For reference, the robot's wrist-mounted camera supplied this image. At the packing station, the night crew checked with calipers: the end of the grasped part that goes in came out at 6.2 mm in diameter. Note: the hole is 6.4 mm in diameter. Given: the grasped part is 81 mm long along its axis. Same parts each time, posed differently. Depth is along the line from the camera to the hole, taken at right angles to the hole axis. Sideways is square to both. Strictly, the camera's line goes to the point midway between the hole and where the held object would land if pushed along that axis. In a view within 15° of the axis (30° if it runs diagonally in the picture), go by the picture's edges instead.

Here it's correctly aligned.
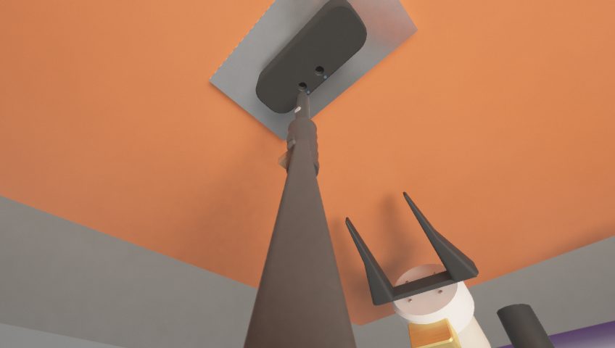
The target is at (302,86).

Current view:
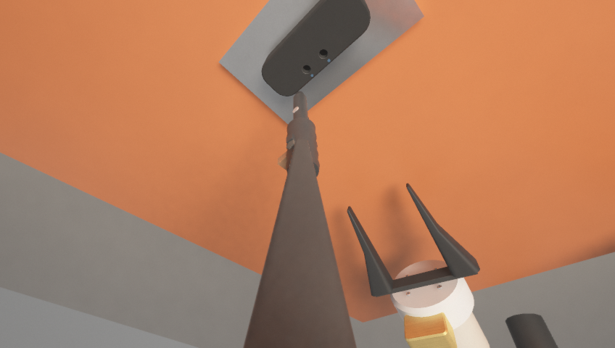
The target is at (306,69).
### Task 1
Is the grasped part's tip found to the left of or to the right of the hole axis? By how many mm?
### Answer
1.4 mm left
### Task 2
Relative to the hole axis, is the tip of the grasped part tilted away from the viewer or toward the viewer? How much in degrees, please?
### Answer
1° away
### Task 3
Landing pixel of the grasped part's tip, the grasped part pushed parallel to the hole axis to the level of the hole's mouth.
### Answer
(302,78)
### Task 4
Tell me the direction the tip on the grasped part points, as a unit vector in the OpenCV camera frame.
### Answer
[-0.03, -0.67, 0.74]

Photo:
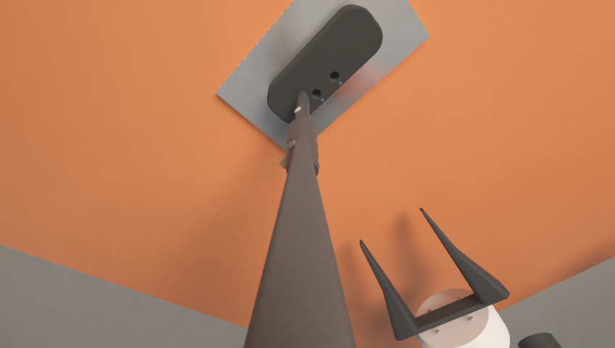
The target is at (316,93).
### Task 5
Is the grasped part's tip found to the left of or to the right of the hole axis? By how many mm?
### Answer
9.8 mm left
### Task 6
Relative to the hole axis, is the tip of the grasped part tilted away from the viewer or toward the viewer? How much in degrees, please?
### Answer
7° toward
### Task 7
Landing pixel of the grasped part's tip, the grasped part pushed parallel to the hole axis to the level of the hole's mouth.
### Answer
(302,94)
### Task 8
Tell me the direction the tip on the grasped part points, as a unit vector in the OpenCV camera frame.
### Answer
[0.00, -0.67, 0.74]

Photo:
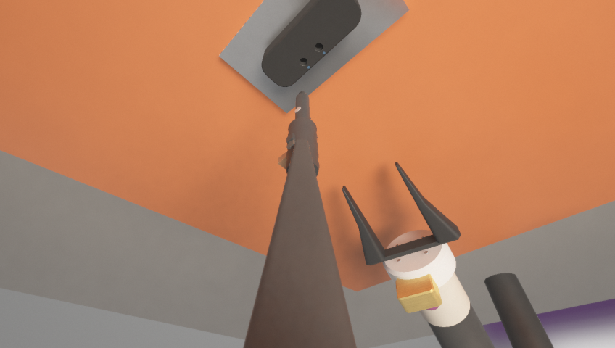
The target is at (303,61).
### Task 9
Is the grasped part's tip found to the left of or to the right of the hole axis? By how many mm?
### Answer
0.1 mm right
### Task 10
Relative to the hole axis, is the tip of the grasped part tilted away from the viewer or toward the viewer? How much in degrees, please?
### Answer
4° away
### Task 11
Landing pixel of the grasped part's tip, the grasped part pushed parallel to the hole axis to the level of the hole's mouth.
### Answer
(303,63)
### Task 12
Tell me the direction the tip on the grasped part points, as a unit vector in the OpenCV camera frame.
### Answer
[0.00, -0.67, 0.74]

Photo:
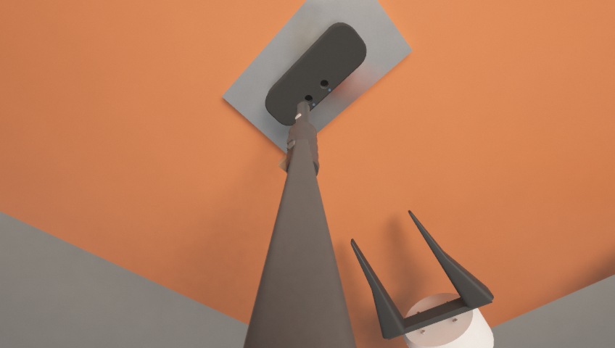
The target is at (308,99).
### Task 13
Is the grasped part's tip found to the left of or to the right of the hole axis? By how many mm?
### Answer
4.2 mm left
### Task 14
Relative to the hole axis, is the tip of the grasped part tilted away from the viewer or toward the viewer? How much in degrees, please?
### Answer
5° toward
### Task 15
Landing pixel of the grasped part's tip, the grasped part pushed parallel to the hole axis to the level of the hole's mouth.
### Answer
(303,95)
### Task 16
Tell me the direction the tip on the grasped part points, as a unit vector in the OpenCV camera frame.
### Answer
[0.00, -0.59, 0.81]

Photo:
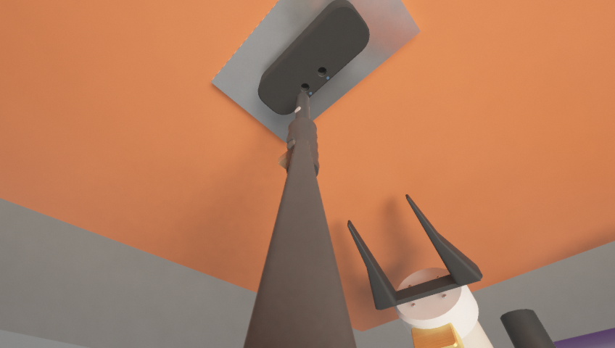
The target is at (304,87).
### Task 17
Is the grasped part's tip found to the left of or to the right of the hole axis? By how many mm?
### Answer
1.8 mm left
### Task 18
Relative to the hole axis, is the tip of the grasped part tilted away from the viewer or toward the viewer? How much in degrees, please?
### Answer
1° toward
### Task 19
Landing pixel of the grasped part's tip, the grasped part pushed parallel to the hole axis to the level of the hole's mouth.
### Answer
(302,87)
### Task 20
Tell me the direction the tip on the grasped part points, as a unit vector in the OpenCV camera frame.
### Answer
[0.00, -0.67, 0.74]

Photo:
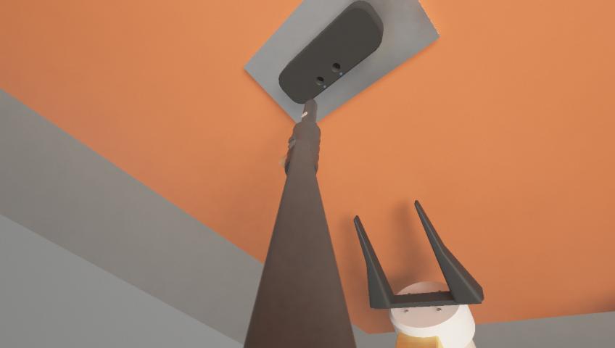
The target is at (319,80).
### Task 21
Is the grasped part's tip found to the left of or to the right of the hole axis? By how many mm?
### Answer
1.9 mm right
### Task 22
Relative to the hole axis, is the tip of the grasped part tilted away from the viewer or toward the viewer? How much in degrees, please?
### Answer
8° away
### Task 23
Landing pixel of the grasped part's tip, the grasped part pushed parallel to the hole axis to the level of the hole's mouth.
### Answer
(321,83)
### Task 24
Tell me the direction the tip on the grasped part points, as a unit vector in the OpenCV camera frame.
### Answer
[0.09, -0.61, 0.79]

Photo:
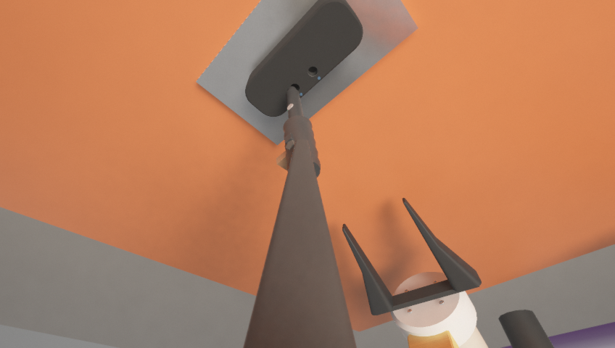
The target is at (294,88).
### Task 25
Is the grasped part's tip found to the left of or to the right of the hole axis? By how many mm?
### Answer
2.0 mm left
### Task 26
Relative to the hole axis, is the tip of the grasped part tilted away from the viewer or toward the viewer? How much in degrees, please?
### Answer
2° toward
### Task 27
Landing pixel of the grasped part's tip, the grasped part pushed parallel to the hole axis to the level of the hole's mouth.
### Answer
(291,89)
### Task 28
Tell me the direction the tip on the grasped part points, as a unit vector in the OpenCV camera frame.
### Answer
[-0.10, -0.70, 0.70]
